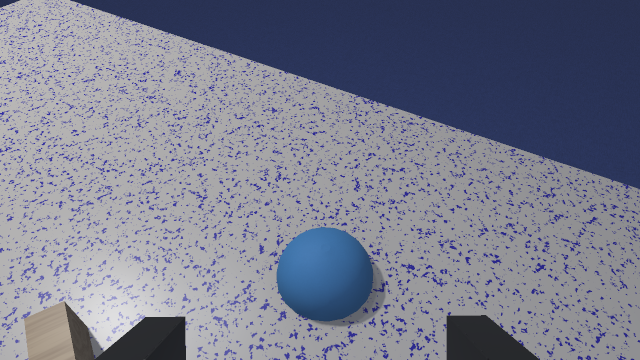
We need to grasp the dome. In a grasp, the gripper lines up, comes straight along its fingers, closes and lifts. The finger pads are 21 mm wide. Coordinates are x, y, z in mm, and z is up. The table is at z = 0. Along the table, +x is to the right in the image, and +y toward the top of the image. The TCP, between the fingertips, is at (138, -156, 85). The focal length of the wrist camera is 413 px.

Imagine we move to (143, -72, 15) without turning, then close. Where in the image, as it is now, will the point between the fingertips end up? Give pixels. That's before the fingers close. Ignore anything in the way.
(325, 257)

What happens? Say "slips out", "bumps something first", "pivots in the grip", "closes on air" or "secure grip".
secure grip
